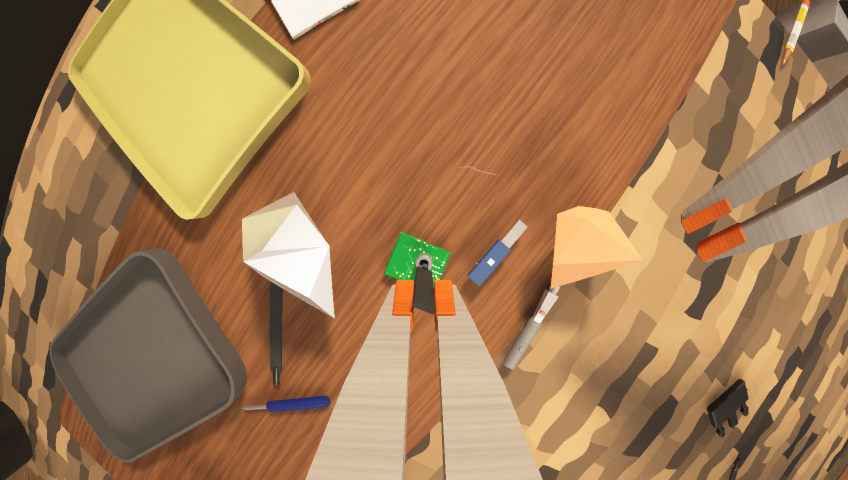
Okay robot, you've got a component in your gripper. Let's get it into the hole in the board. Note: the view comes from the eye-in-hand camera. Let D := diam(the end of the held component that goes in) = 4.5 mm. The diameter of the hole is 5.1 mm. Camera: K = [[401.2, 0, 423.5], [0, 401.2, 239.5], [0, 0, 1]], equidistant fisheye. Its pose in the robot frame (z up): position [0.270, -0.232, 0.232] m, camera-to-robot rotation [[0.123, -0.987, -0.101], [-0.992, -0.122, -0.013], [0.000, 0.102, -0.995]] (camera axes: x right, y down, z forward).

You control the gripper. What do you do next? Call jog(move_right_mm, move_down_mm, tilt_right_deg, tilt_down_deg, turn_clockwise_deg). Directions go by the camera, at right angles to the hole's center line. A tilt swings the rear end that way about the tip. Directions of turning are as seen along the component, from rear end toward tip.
jog(0.0, 0.0, 0, 0, 0)
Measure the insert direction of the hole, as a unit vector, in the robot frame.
[0.00, 0.00, -1.00]
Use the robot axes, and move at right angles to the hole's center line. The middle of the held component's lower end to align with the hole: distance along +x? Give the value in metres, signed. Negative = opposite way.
0.0000
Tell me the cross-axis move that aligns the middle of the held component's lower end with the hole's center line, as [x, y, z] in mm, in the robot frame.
[0.0, 0.0, 0.0]
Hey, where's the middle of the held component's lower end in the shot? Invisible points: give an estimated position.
[423, 267]
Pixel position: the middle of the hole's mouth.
[423, 264]
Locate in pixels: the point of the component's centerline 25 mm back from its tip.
[423, 276]
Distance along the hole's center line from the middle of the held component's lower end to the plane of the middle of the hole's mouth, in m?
Hard to tell from nearly end-on: roughly 0.0000 to 0.0230 m. A side view would help.
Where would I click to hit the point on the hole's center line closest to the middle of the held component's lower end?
[423, 267]
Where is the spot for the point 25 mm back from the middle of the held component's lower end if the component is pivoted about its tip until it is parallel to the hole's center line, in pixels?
[423, 276]
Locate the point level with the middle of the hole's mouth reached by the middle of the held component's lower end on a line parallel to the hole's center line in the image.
[423, 264]
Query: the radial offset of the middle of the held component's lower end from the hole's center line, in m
0.0000
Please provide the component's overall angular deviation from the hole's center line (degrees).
0
